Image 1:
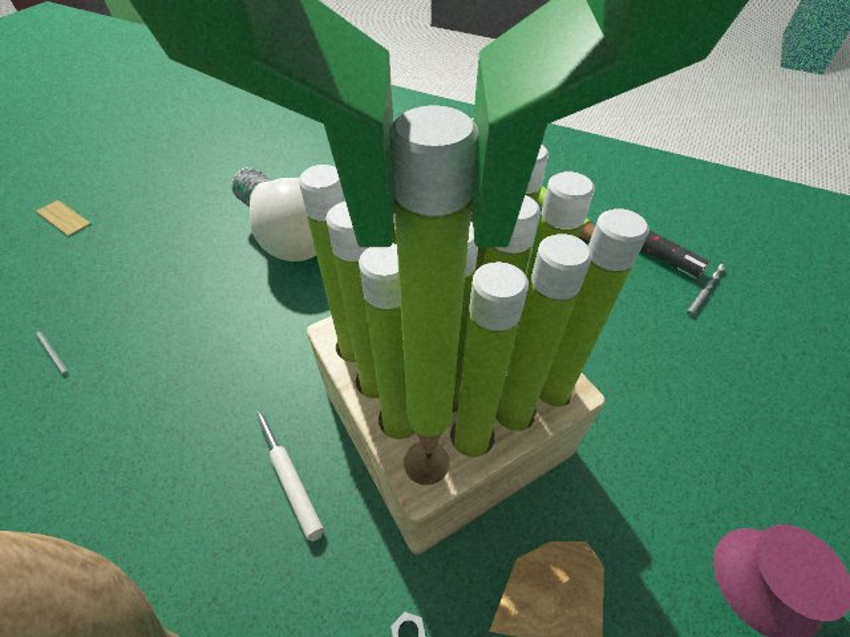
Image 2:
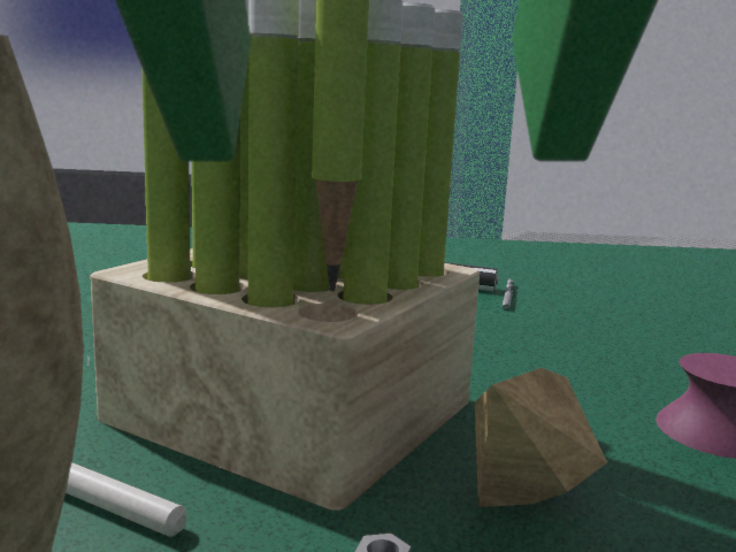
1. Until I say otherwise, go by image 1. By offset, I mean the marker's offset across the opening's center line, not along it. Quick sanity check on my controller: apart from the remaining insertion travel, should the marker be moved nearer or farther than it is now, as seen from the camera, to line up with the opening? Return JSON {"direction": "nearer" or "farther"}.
{"direction": "farther"}
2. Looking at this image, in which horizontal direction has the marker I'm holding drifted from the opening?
To the right.
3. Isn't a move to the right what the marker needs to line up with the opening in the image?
No
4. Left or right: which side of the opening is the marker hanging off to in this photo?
right
